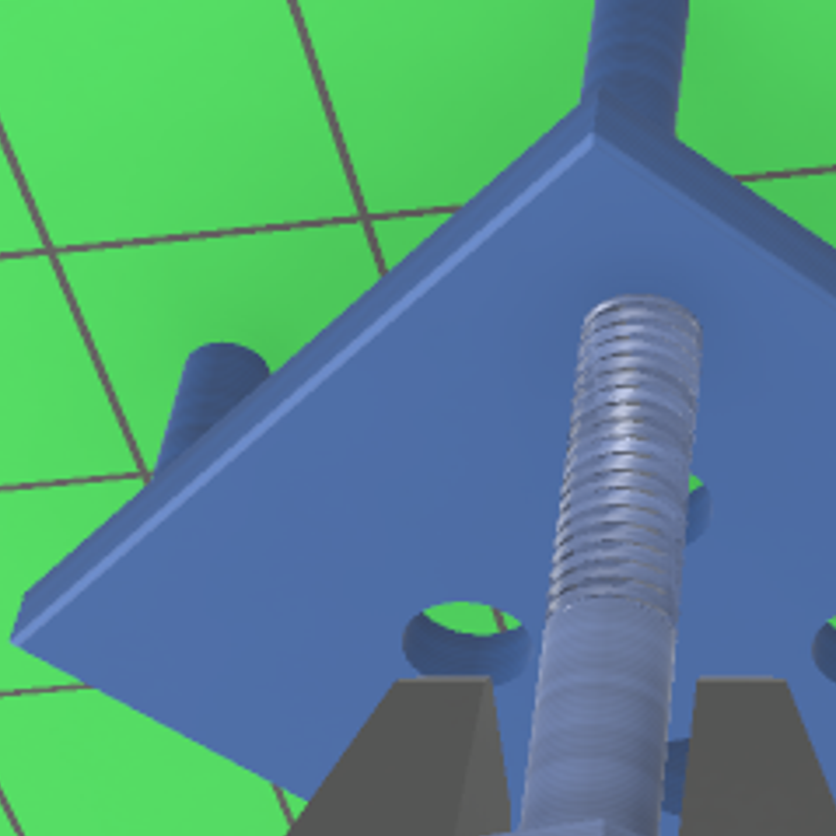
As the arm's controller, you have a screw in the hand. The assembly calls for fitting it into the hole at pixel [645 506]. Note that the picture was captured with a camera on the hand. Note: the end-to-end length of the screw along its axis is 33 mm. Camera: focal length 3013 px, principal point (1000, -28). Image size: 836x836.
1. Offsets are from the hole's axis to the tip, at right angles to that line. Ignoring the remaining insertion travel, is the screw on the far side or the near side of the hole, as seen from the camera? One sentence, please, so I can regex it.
It is on the near side.
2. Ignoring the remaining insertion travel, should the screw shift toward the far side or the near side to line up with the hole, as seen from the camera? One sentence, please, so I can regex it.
It should shift toward the far side.
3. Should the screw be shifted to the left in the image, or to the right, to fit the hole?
It should be shifted to the right.
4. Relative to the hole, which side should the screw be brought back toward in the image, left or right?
Right
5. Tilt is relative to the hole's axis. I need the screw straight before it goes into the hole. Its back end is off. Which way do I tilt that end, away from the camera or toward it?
Toward the camera.
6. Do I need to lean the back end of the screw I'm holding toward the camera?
Yes.
